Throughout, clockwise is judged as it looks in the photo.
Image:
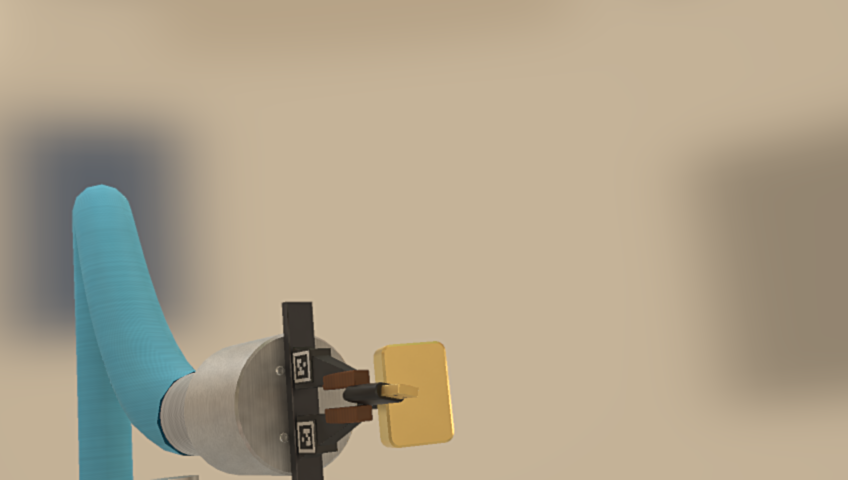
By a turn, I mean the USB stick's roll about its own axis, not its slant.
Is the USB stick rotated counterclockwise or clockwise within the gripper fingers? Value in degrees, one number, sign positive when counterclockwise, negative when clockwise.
-11
